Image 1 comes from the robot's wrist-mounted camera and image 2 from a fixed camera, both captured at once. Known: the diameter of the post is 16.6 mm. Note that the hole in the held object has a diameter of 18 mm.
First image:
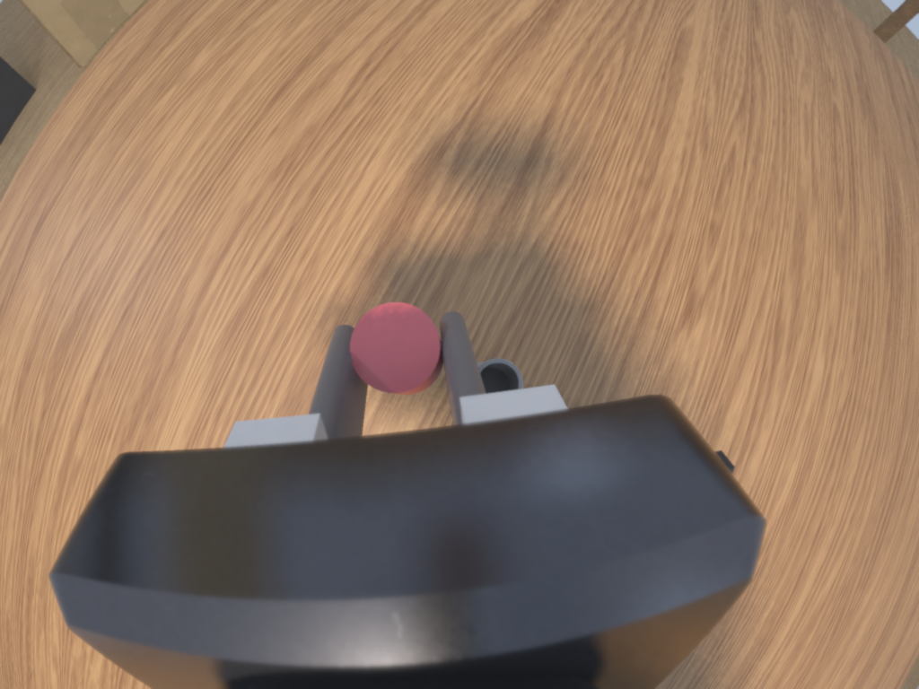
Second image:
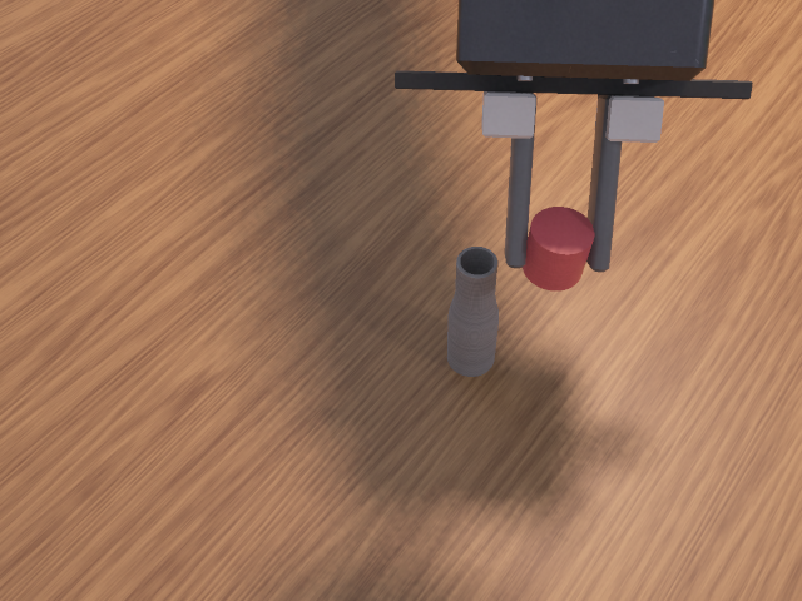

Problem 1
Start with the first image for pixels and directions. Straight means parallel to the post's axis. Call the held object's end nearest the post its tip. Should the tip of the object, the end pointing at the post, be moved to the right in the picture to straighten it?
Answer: No
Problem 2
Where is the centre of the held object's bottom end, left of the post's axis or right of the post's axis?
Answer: left
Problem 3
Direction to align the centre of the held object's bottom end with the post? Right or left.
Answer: right
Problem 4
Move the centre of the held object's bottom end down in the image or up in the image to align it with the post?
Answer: down
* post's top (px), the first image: [498, 383]
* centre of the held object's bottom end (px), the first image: [405, 356]
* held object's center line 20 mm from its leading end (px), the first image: [395, 347]
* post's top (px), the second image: [477, 261]
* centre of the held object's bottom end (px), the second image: [552, 267]
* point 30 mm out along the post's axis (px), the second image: [480, 209]
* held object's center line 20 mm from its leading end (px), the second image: [561, 232]
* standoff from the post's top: 12 mm
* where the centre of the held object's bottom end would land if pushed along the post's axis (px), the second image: [548, 286]
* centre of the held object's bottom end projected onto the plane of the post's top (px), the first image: [408, 360]
